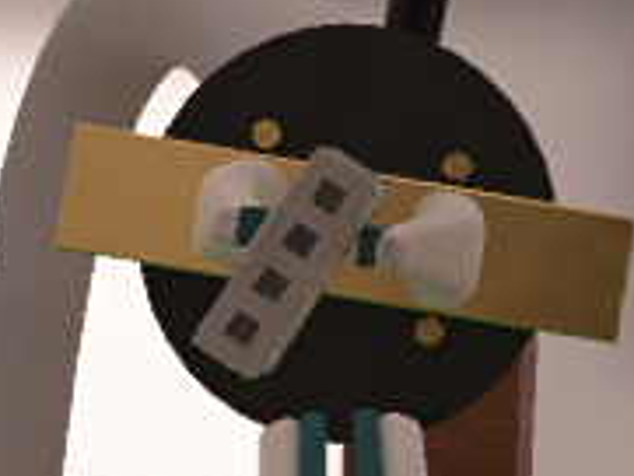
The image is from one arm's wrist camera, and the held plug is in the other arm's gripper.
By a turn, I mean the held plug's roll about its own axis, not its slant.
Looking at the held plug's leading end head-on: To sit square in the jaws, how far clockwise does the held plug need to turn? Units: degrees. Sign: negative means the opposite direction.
-23

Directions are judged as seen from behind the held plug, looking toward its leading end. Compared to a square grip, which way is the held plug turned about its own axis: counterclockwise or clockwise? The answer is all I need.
Counterclockwise

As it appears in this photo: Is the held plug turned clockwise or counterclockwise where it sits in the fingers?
Clockwise
